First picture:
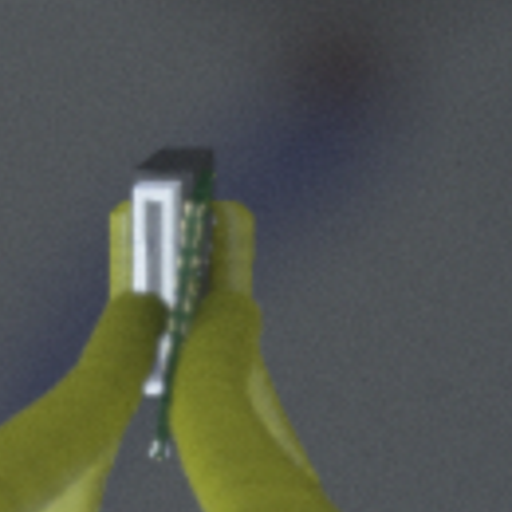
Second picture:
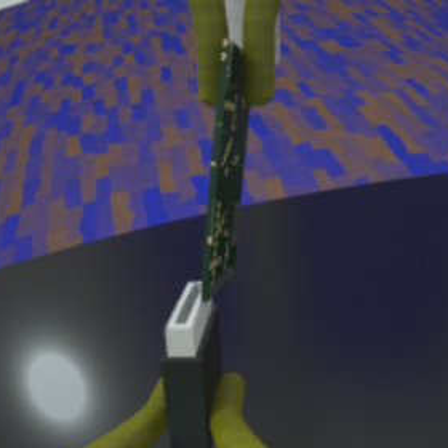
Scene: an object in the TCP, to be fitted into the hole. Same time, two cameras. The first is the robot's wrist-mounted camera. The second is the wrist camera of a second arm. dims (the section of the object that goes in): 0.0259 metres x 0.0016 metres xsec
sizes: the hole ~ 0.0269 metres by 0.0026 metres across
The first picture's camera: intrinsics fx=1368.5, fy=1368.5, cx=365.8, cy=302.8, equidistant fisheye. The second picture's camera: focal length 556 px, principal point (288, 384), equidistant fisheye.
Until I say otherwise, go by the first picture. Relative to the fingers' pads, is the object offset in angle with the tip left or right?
left

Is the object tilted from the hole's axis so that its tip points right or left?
left

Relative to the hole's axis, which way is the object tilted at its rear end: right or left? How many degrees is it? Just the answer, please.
6.4° right

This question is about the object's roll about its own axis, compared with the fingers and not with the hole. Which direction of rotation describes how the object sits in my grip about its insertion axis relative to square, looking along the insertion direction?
Clockwise

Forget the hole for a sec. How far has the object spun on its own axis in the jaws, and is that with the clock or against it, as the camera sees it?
8.9 degrees with the clock

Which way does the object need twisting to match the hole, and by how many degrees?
Counterclockwise, 7.9°

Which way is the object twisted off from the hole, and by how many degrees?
Clockwise, 7.9°

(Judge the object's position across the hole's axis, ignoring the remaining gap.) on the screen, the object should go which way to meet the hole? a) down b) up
a

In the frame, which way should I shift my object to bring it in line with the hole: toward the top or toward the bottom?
bottom
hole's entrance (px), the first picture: (154, 293)
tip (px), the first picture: (195, 261)
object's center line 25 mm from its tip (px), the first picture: (188, 287)
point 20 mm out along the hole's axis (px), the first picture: (127, 328)
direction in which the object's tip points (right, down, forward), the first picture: [-0.09, -0.16, 0.98]
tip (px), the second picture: (218, 288)
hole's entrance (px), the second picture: (190, 301)
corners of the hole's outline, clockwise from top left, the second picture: (193, 283), (203, 283), (186, 323), (174, 323)
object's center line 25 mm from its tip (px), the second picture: (227, 184)
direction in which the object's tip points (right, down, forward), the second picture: [-0.11, 0.91, 0.41]
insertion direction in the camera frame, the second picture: [0.00, 0.88, 0.48]
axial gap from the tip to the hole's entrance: 1.4 mm
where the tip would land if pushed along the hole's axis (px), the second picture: (219, 293)
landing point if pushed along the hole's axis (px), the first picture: (197, 259)

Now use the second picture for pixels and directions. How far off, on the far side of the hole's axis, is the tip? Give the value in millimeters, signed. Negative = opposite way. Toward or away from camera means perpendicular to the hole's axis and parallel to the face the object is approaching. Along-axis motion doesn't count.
4.0
